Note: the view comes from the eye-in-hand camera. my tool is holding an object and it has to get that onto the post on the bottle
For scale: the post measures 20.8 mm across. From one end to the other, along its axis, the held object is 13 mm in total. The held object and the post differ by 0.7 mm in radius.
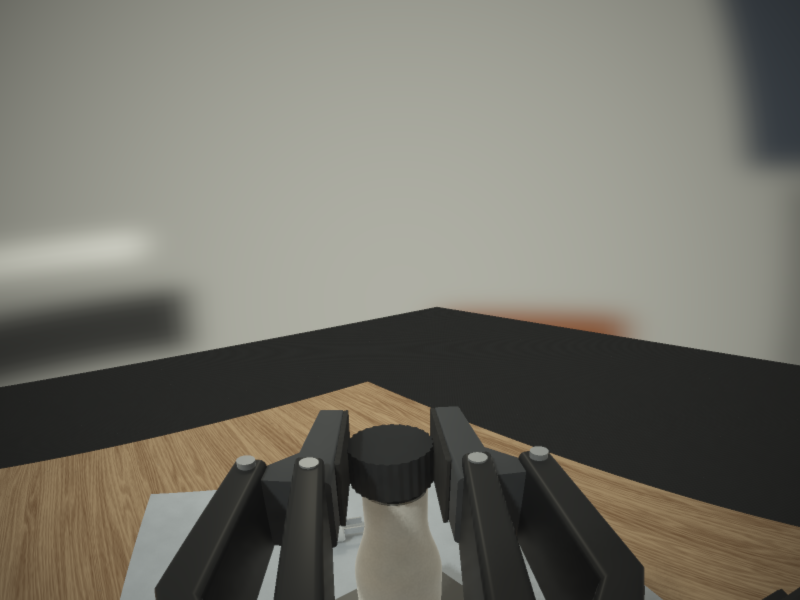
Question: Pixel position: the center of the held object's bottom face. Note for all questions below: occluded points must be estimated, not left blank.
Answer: [391, 478]

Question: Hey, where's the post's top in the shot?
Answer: [394, 485]

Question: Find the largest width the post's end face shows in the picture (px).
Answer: 64 px

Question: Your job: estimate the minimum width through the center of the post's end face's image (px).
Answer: 35 px

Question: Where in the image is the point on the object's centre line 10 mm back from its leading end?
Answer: [390, 450]

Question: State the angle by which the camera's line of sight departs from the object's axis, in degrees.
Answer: 57 deg

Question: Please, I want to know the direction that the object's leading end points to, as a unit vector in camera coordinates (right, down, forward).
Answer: [0.04, 0.99, 0.16]

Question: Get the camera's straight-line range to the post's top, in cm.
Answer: 13.6 cm

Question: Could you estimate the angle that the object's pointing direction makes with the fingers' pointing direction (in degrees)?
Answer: 90 deg

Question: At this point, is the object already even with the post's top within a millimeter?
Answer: No

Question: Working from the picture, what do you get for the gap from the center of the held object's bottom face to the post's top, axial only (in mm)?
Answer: 3.4 mm

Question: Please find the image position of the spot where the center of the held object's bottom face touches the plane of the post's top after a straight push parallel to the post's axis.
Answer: [392, 486]

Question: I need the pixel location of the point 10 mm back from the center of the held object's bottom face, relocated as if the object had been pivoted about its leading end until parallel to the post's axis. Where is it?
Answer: [390, 450]

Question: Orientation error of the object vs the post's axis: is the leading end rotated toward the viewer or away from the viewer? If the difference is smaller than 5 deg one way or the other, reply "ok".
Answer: ok

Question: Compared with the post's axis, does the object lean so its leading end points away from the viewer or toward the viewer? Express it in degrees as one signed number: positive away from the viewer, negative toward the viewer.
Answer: 0

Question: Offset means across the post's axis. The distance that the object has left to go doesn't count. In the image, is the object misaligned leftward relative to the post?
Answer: Yes

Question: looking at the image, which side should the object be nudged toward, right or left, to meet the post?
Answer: right

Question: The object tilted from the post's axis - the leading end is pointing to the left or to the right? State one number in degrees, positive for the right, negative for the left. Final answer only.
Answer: 1

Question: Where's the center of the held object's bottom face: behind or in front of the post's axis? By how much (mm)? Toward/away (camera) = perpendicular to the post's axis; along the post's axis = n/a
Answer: In front, 0.8 mm

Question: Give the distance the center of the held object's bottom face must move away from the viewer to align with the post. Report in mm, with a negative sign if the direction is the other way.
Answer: 0.8
